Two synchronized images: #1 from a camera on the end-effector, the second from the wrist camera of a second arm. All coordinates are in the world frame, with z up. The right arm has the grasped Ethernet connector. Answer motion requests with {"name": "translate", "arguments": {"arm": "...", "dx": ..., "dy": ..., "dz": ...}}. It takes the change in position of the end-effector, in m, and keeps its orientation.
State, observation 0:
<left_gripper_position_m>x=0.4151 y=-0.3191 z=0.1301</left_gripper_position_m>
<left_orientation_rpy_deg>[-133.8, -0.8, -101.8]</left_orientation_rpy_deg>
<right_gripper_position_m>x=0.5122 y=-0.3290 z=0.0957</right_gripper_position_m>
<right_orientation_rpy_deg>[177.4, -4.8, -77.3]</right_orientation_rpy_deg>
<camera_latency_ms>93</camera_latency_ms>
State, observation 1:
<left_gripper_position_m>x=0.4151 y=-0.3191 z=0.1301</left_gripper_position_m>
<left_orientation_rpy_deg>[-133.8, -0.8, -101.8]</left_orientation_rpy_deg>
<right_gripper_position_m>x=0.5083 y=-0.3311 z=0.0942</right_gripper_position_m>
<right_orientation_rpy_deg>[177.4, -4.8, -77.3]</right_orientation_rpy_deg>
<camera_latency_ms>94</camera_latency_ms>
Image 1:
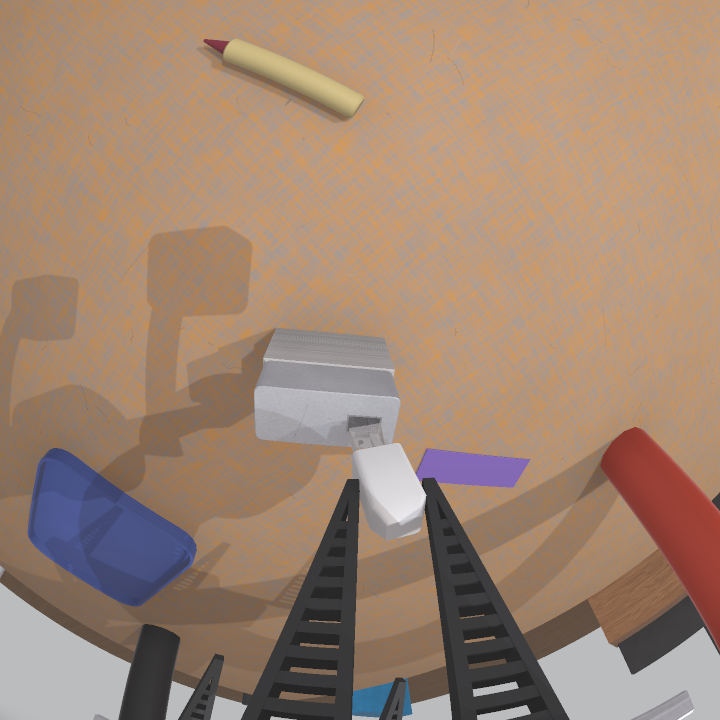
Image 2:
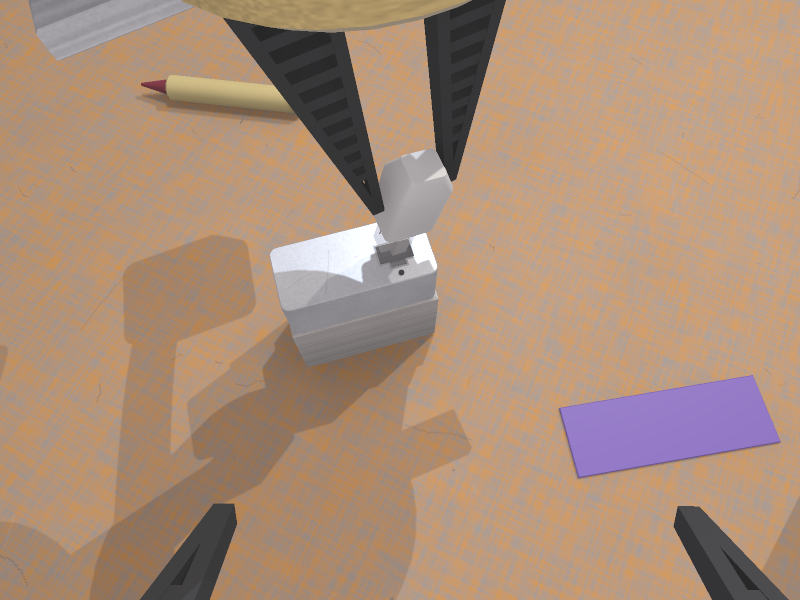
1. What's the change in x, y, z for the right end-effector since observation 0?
x=-0.0039 y=-0.0021 z=-0.0015
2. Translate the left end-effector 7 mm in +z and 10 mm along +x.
{"name": "translate", "arguments": {"arm": "left", "dx": 0.0100, "dy": 0.0000, "dz": 0.0070}}
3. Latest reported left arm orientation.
[-133.8, -0.8, -101.8]
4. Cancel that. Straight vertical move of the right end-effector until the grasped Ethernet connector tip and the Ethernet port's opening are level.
{"name": "translate", "arguments": {"arm": "right", "dx": 0.0000, "dy": 0.0000, "dz": -0.0062}}
